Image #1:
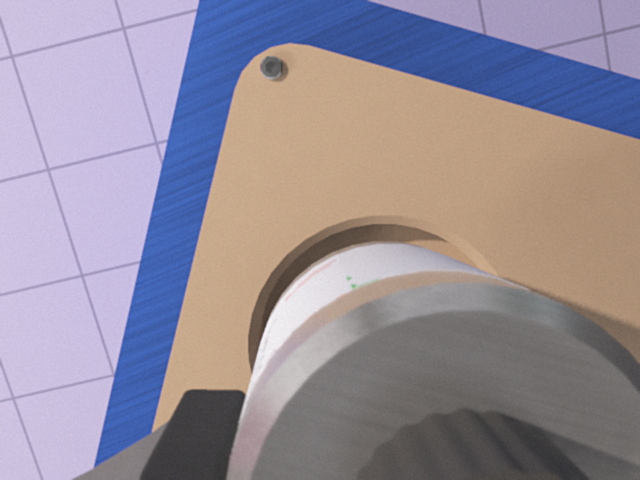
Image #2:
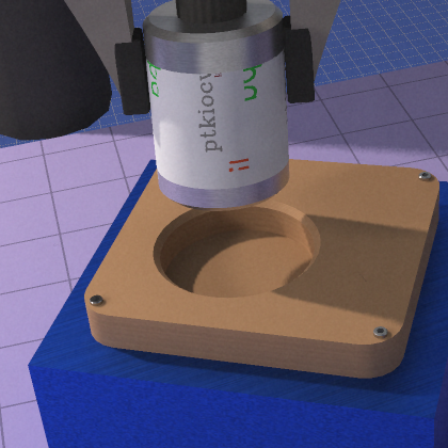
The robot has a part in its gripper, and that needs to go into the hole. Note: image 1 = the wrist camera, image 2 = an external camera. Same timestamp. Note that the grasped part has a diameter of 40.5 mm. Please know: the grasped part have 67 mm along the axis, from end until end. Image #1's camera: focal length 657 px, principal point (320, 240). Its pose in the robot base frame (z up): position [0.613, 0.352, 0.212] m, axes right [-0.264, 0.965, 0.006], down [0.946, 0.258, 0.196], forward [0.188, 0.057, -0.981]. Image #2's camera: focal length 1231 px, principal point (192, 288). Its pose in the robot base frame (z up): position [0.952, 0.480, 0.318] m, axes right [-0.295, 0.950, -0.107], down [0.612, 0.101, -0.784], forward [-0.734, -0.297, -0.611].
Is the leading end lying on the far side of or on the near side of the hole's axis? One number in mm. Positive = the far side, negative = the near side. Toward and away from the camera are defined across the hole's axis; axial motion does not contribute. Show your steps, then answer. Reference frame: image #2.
Image #2: leading end at (224, 184), hole at (236, 245)
Image #1: leading end at (382, 361), hole at (382, 347)
Let g be the gap along the axis, d the offset away from image #2's camera, and s the offset to the right in image #2
s ≈ -1.7 mm
In image #2 it looks 19.2 mm out along the axis: 0.81 g + 0.59 d = 19.2
In image #1 it looks 2.2 mm out along the axis: 0.36 g - 0.91 d + 0.19 s = 2.2
Solving: g = 20.0 mm, d = 5.1 mm
=> 5.1

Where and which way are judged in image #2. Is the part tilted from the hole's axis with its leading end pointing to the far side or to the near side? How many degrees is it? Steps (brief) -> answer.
If it were straight, the part would be seen about 57° from end-on
It's seen about 64° from end-on
Its rear end leans 64 - 57 = 7° to the far side, so its leading end points to the near side
=> near side, 7°

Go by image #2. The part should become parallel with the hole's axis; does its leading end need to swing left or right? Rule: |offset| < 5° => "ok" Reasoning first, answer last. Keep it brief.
Leading end at (224, 184)
50 mm back along its center line: (213, 27)
If it were straight, that would be at (208, 37)
The difference has a component of 5.7 px right
At about 3.49 px/mm, that's 5.7 / 3.49 = 1.6 mm
Its rear end leans asin(1.6 / 50) = 2° that way, so its leading end points left
=> ok

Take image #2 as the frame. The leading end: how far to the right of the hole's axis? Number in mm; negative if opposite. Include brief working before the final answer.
Leading end at (224, 184), hole at (236, 245)
Gap along the axis ≈ 19.9 mm
Pushed straight in, it lands at (230, 236)
Its miss has a component of 5.3 px left
Scale that way ≈ 3.15 px/mm
Offset = 5.3 / 3.15 = 1.7 mm
=> -1.7
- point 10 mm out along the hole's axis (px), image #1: (387, 367)
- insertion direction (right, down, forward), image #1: [-0.01, -0.20, 0.98]
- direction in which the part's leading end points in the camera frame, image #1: [-0.03, -0.07, 1.00]
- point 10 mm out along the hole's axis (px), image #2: (233, 219)
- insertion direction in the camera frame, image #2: [0.11, 0.78, 0.61]
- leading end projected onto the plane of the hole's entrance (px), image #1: (372, 323)
